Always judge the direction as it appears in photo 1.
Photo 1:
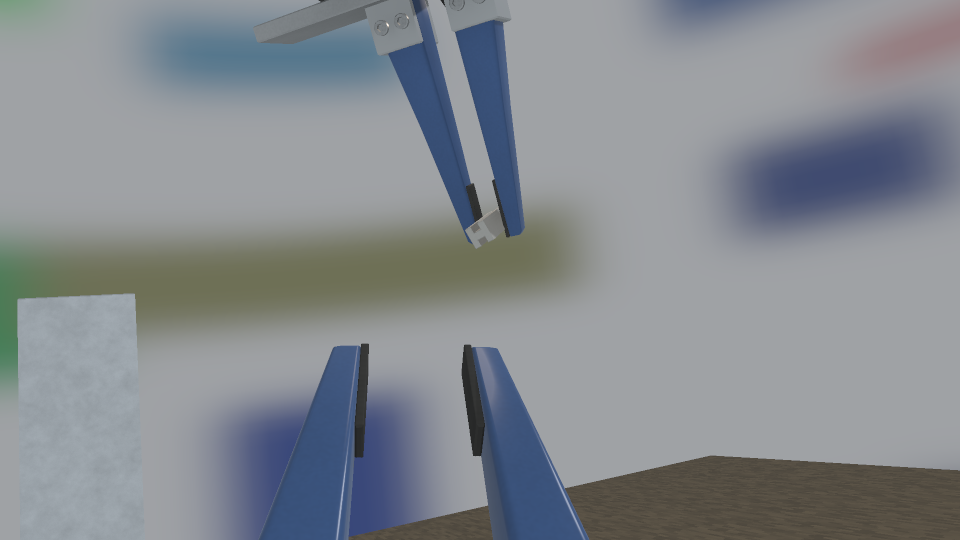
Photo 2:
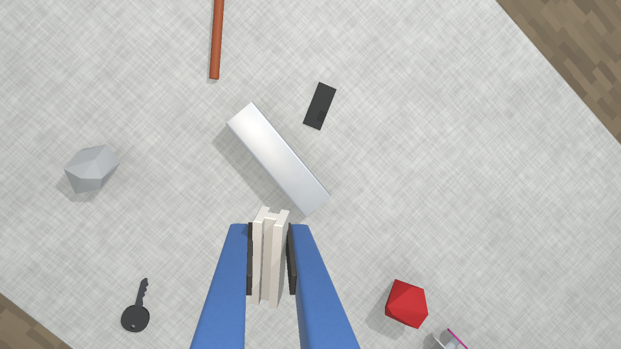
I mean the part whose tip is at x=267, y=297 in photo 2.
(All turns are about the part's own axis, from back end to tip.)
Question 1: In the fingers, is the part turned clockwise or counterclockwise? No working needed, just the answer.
Counterclockwise
